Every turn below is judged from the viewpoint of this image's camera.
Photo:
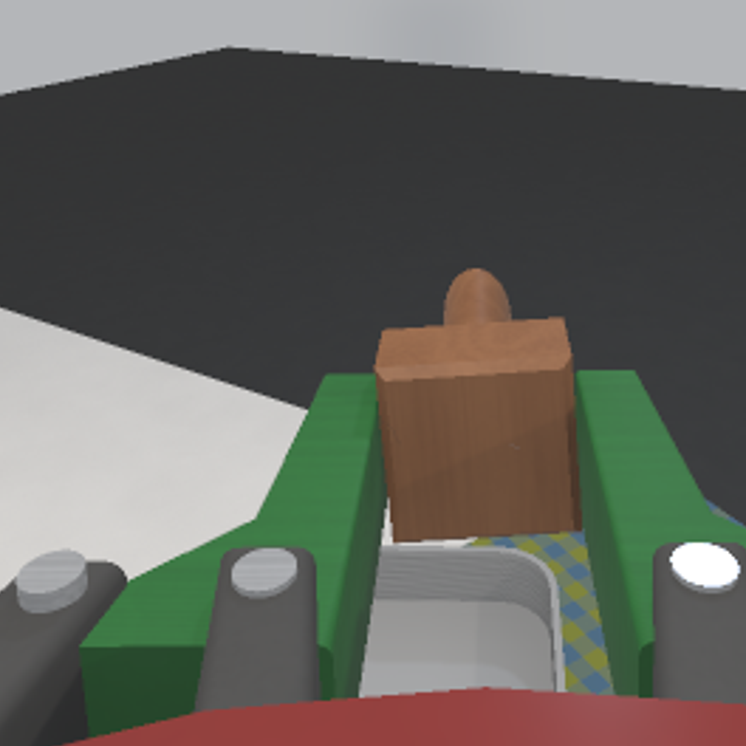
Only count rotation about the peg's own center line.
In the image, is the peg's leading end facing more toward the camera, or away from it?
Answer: away

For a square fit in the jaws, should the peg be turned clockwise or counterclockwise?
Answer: clockwise
